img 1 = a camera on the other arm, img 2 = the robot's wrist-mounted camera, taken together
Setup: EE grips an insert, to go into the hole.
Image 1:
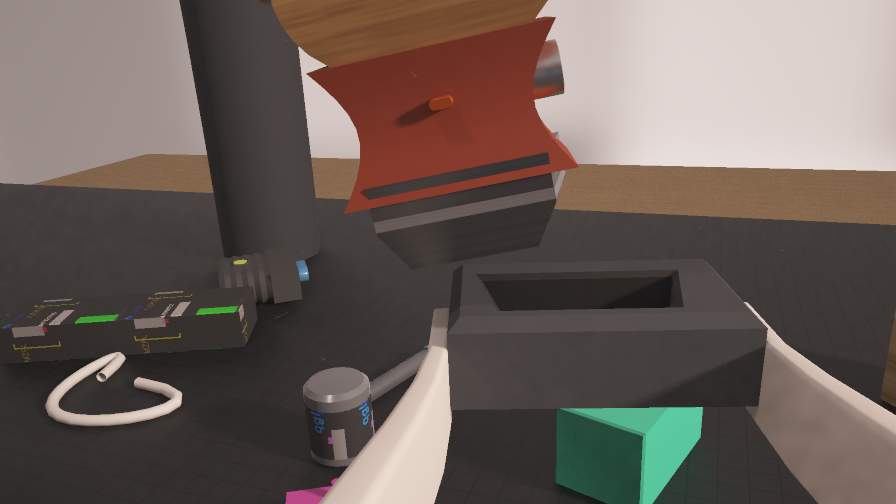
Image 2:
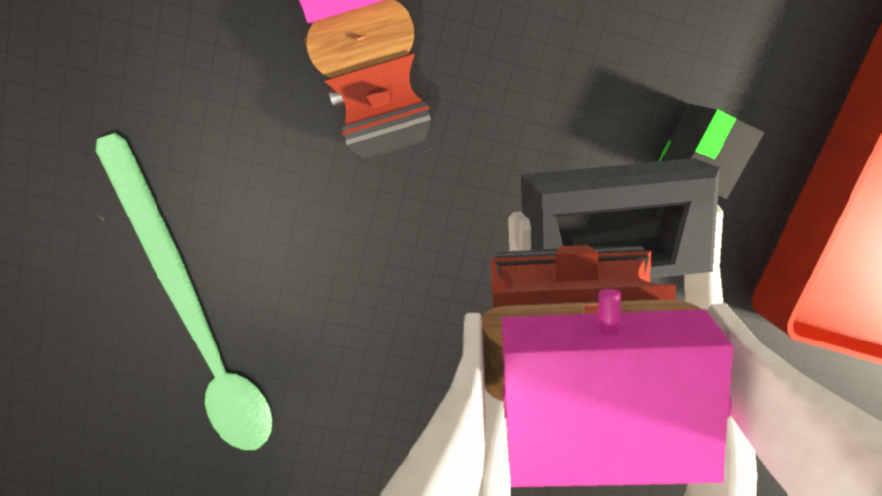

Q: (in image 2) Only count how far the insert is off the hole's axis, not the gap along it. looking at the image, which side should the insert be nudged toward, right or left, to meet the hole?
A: right
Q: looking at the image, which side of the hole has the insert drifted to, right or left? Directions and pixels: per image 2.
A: left
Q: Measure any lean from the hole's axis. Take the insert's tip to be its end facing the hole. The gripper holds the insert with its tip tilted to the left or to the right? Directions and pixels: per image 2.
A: The tip is tilted to the right.
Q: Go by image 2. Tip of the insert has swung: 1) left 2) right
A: 2
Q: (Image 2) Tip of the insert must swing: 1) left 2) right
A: 1
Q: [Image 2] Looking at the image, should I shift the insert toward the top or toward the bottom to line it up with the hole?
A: Shift it toward the top of the image.
